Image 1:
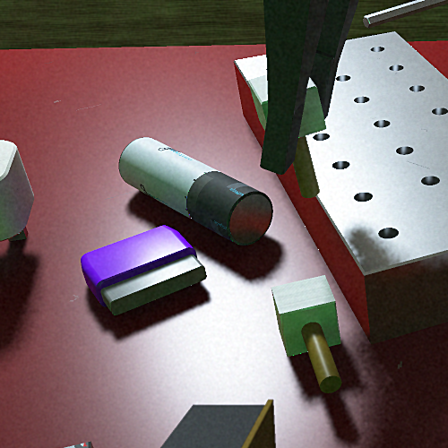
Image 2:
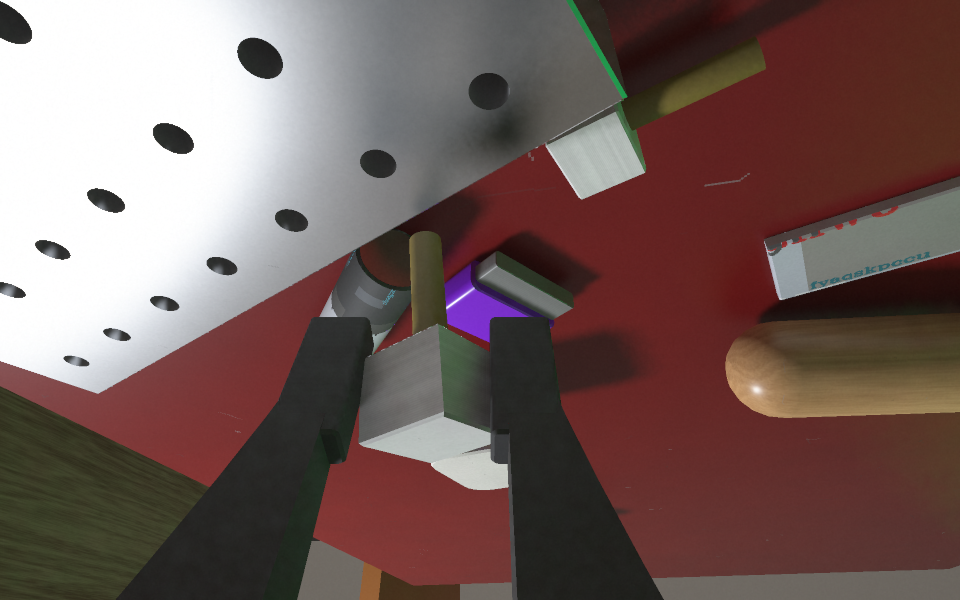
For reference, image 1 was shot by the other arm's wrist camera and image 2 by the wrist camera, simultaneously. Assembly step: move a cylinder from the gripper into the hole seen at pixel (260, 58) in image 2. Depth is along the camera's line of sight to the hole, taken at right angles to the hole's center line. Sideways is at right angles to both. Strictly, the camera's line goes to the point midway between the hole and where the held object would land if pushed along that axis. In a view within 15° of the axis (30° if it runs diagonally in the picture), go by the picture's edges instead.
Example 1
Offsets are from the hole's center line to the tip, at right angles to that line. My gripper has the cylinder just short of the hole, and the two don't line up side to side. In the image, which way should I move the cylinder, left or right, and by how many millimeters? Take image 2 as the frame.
Left, 32.7 mm
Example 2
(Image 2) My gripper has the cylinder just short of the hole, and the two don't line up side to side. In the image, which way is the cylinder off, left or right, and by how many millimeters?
Right, 32.7 mm
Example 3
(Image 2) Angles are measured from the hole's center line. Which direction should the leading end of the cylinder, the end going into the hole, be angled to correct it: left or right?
right
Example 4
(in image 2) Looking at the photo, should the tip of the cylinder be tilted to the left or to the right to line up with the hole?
To the right.
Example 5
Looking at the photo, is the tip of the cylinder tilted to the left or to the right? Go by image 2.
To the left.
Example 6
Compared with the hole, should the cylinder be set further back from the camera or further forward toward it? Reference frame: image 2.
Further forward
